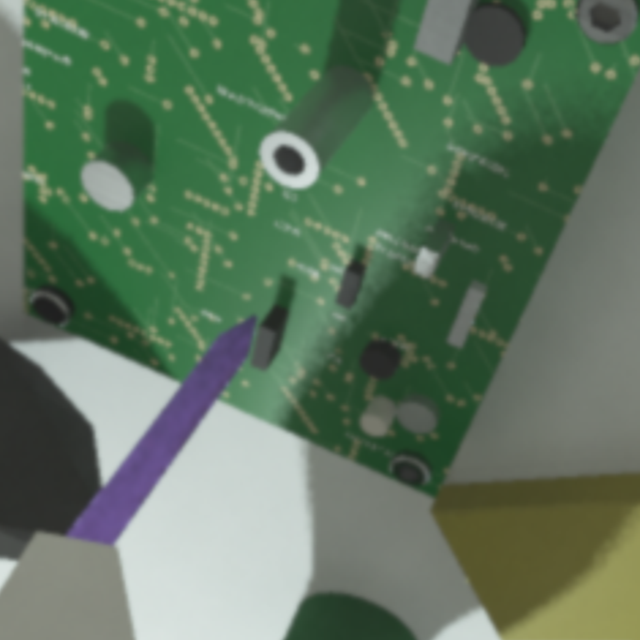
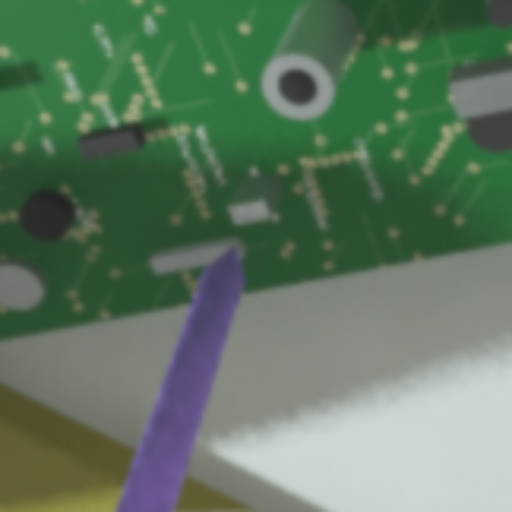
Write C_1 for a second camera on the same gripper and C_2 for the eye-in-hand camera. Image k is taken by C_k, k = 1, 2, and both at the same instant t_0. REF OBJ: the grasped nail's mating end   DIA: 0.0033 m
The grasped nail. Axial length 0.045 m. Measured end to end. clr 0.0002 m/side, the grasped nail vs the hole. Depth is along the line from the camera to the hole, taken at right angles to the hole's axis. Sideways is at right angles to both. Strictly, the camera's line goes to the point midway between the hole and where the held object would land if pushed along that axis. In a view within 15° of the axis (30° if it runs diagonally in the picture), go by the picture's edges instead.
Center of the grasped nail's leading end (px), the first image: [255, 316]
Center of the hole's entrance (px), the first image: [289, 160]
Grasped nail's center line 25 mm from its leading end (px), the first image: [123, 495]
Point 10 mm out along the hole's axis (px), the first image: [247, 209]
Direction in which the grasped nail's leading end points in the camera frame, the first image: [0.24, -0.61, 0.75]
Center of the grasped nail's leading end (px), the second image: [233, 248]
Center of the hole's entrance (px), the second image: [297, 87]
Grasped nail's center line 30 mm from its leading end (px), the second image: [154, 482]
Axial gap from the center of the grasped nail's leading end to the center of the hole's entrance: 19.2 mm
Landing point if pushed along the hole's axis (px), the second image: [279, 150]
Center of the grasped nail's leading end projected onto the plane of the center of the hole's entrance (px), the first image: [332, 211]
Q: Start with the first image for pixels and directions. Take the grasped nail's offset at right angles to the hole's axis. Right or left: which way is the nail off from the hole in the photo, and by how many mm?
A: Right, 6.9 mm
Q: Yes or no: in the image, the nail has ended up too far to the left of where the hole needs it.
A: No
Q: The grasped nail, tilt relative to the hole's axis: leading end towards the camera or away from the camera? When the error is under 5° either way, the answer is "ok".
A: ok
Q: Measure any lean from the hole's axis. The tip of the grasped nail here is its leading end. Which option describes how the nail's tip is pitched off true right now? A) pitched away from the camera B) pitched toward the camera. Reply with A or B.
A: A
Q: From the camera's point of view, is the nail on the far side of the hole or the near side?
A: The far side
